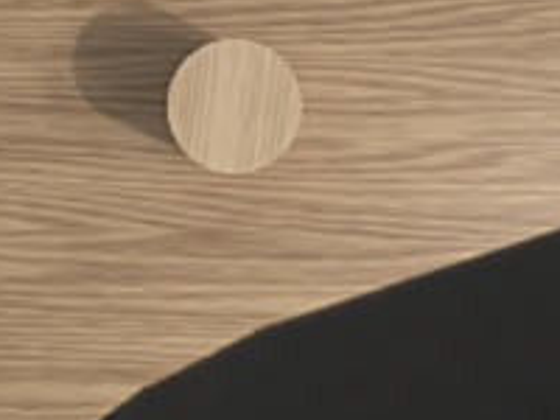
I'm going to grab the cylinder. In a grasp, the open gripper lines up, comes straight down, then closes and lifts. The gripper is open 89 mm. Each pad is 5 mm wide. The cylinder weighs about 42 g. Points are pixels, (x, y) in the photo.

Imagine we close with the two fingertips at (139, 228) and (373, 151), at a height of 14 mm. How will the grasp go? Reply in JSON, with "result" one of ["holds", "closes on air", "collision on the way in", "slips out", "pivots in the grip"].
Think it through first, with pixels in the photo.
Way in: clear.
Between the pads: nothing. They close 6 mm to the side of it.
Answer: {"result": "closes on air"}
